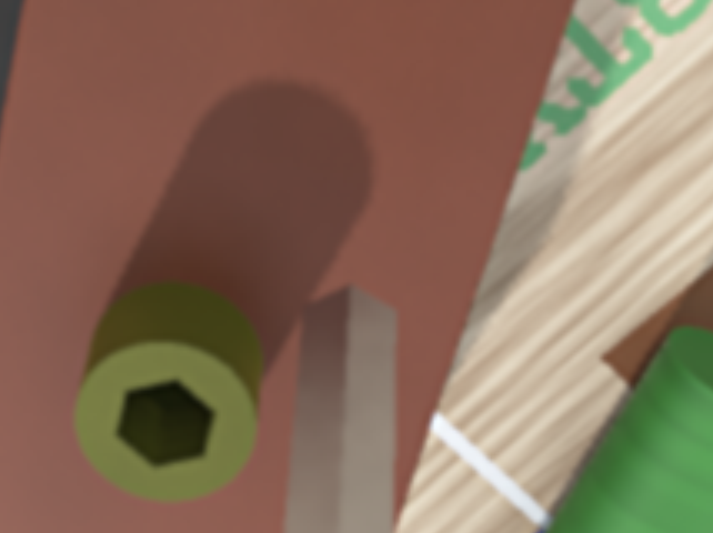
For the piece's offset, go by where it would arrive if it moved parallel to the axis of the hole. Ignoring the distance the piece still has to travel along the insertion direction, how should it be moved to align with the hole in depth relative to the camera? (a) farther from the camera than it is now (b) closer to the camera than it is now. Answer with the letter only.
a
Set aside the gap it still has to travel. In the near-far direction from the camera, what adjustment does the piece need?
Move it farther from the camera.
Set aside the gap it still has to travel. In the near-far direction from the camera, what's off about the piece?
It's too near the camera.
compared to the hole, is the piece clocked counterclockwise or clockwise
counterclockwise
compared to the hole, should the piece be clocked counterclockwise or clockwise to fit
clockwise
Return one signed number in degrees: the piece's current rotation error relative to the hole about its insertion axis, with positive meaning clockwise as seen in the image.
-13
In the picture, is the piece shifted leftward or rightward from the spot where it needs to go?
It's shifted rightward.
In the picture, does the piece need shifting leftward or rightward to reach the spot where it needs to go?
It needs shifting leftward.
